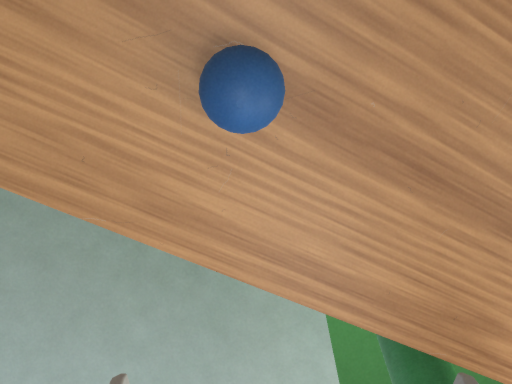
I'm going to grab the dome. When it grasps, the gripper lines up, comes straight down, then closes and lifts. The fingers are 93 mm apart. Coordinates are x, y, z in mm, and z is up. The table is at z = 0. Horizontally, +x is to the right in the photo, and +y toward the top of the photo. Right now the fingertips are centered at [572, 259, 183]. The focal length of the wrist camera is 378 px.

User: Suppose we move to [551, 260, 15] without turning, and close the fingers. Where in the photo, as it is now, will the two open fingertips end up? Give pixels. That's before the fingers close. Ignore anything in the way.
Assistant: [170, 144] and [309, 143]

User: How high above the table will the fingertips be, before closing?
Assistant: 15 mm

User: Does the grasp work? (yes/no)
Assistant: no

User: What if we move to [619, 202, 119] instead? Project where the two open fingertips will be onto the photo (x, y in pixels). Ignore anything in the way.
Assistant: [276, 330] and [459, 330]

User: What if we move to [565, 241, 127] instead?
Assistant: [156, 286] and [368, 285]
